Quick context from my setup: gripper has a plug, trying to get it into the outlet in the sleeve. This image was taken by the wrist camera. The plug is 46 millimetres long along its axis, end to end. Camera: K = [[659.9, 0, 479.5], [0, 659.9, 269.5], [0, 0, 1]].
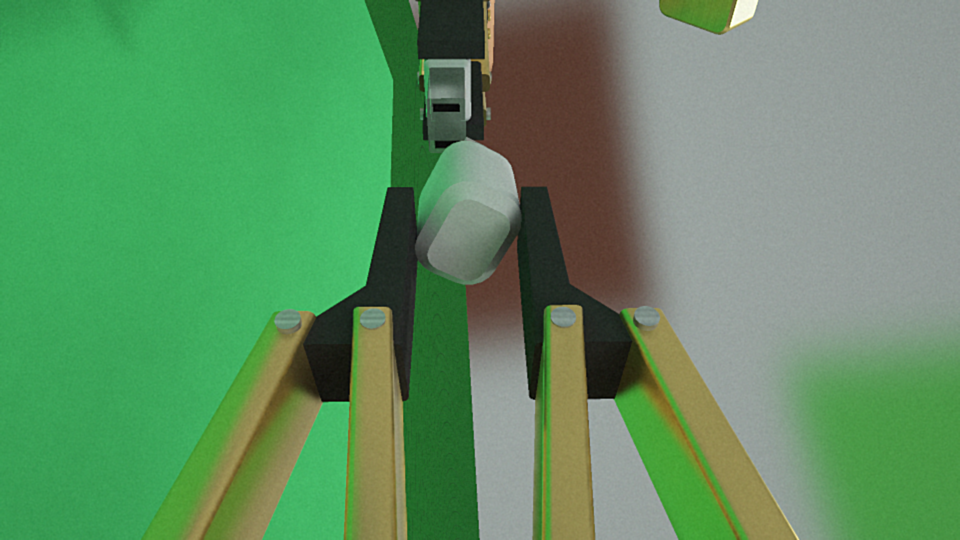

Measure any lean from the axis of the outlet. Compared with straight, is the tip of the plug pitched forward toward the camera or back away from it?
The tip is pitched back away from the camera.

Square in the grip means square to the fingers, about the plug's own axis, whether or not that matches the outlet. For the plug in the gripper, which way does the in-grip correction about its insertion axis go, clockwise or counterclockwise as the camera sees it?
counterclockwise

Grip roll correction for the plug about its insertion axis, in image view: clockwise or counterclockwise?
counterclockwise

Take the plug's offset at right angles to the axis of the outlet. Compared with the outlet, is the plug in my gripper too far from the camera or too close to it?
It's too far from the camera.

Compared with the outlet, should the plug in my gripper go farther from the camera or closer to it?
It should go closer to the camera.

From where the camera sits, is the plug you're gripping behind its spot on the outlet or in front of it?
Behind

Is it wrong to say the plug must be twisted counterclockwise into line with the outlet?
No

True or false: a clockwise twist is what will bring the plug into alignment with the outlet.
False

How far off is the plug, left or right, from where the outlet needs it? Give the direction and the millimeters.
5.1 mm right
